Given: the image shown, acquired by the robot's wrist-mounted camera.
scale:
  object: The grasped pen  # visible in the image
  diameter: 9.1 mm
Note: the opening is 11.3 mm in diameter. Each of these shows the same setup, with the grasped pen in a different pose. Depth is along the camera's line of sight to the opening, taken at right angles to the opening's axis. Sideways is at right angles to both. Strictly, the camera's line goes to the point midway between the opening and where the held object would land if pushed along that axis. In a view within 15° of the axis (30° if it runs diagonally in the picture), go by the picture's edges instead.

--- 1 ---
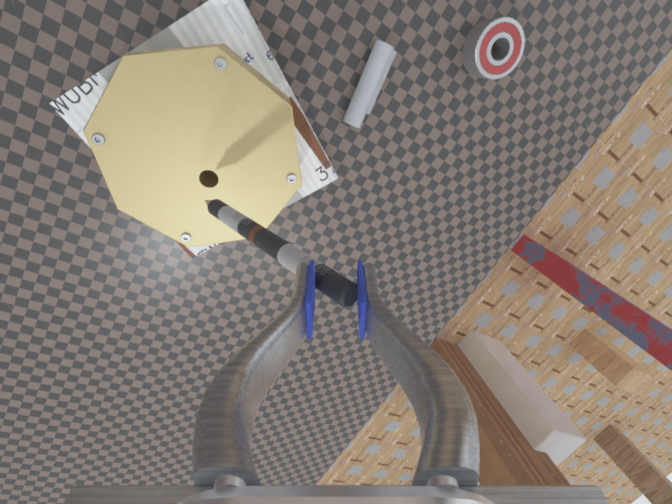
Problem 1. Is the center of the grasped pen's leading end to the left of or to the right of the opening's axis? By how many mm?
right, 2.6 mm

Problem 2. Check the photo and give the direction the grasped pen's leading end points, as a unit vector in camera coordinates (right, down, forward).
[-0.64, -0.36, 0.68]

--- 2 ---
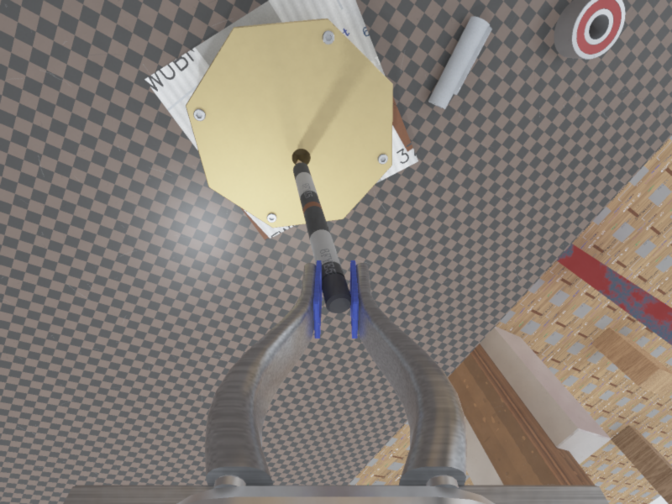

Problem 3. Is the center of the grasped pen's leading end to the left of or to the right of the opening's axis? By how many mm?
left, 2.0 mm

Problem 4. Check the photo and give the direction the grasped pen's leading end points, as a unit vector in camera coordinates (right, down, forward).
[-0.19, -0.59, 0.78]

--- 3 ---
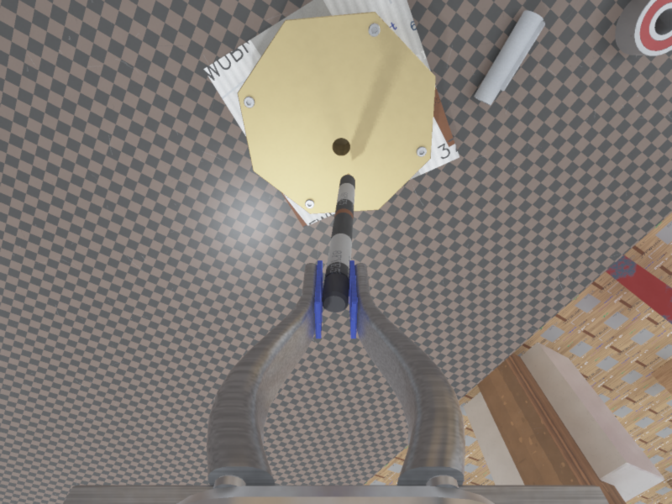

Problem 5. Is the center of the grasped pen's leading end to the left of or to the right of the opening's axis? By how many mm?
right, 4.5 mm

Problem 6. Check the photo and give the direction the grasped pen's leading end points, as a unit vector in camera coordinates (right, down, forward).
[0.07, -0.53, 0.85]

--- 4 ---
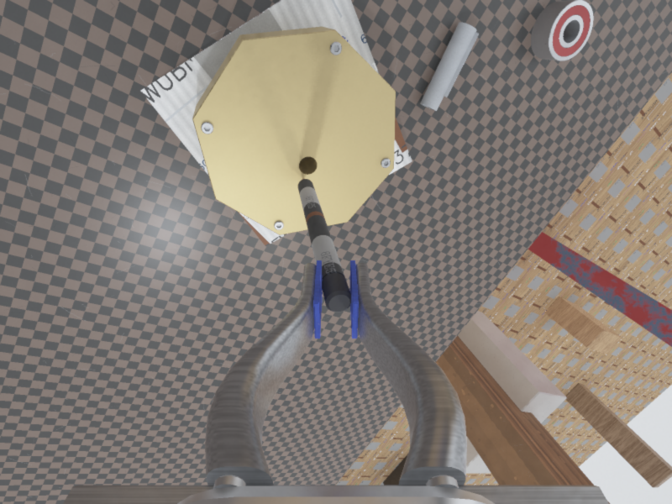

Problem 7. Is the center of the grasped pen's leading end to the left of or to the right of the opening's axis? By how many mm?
left, 6.0 mm

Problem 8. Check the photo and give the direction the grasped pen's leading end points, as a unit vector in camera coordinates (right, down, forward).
[-0.17, -0.50, 0.85]

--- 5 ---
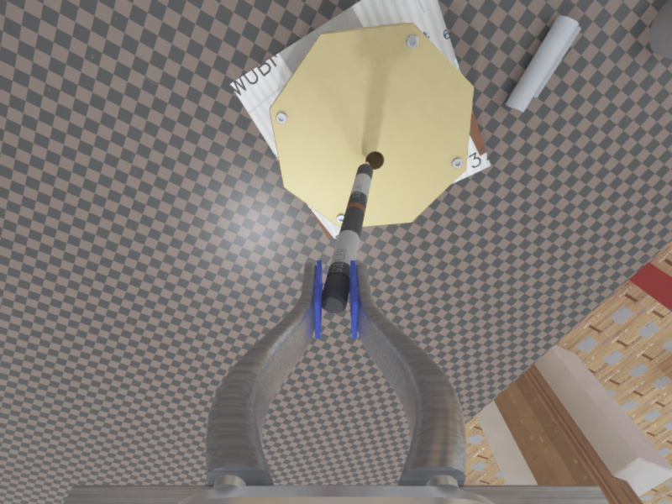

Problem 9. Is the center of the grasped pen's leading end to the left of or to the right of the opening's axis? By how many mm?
left, 4.4 mm

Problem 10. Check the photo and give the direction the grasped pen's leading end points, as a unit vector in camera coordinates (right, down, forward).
[0.16, -0.58, 0.80]

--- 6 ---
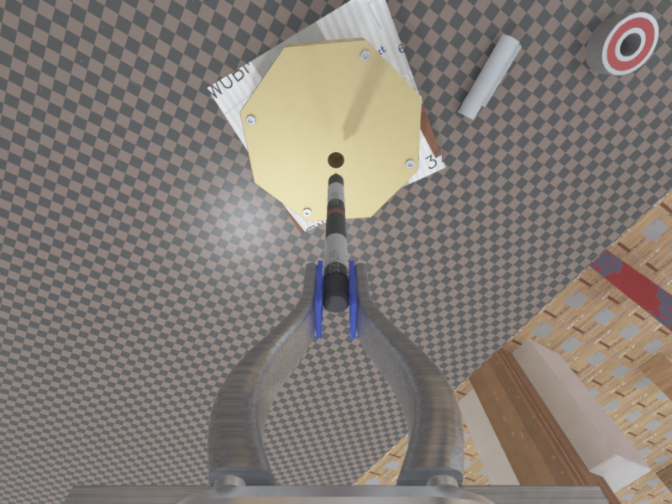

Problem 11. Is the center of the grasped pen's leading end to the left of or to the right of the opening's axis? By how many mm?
0.0 mm

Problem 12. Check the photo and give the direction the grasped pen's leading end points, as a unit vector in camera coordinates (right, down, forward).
[0.00, -0.53, 0.85]

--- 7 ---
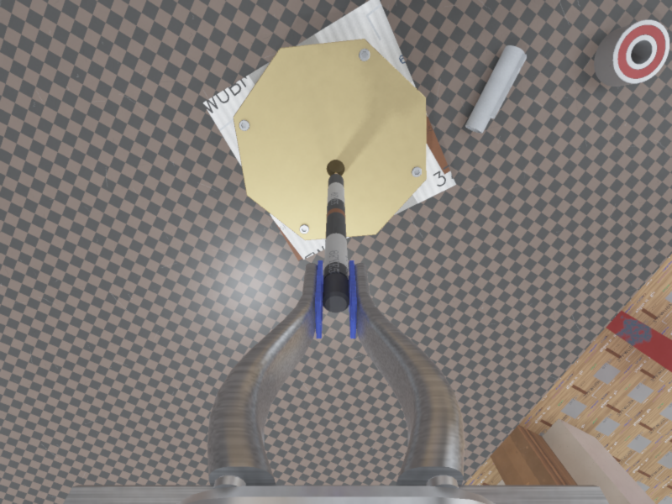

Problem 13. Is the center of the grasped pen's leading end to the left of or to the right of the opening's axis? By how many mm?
right, 0.2 mm

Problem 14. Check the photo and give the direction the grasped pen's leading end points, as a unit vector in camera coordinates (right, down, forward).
[0.00, -0.53, 0.85]

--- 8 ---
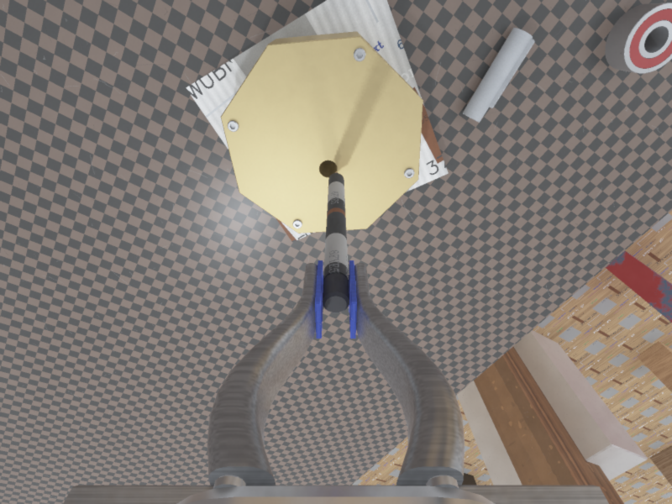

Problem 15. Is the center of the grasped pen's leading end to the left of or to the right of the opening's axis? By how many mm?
right, 5.1 mm

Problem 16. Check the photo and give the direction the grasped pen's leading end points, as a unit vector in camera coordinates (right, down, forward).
[0.00, -0.54, 0.84]
